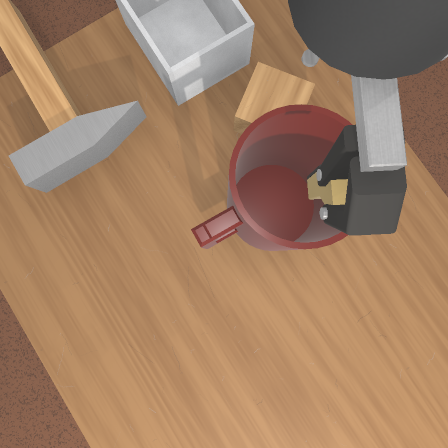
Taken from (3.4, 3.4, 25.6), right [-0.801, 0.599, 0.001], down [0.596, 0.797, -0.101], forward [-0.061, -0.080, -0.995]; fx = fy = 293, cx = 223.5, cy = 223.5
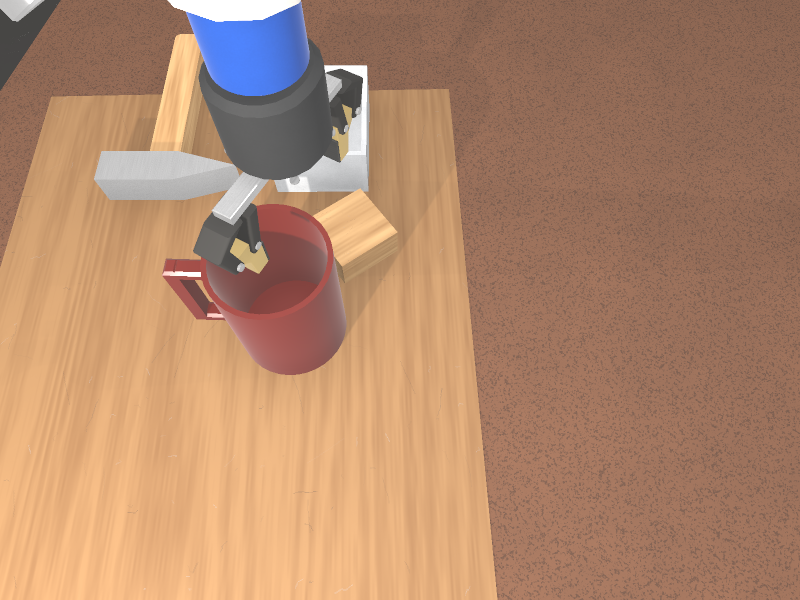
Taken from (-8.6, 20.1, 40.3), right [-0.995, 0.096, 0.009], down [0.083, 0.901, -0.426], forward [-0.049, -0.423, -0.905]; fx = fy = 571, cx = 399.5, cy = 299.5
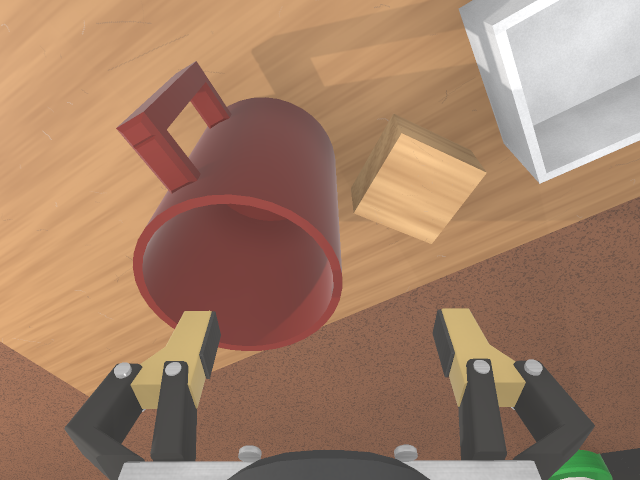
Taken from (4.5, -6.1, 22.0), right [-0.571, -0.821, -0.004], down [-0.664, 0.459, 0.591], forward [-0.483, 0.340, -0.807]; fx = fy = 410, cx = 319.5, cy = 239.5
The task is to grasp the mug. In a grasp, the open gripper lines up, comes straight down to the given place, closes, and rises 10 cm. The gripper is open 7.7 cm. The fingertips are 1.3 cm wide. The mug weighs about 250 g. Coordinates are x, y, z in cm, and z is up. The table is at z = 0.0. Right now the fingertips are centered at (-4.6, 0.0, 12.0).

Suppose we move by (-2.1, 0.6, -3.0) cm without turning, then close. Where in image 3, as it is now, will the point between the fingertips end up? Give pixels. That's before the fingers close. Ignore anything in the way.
(339, 302)

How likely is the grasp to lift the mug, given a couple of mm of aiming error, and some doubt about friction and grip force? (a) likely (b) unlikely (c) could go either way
a

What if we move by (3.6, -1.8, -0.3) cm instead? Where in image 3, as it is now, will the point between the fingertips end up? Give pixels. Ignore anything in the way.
(308, 223)

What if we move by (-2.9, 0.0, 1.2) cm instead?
(371, 391)

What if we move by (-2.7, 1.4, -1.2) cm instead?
(334, 350)

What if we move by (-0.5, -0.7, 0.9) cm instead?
(352, 341)

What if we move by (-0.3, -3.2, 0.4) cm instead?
(412, 296)

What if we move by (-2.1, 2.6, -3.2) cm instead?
(305, 316)

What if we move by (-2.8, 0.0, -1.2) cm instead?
(363, 337)

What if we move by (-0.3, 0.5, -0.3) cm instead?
(319, 324)
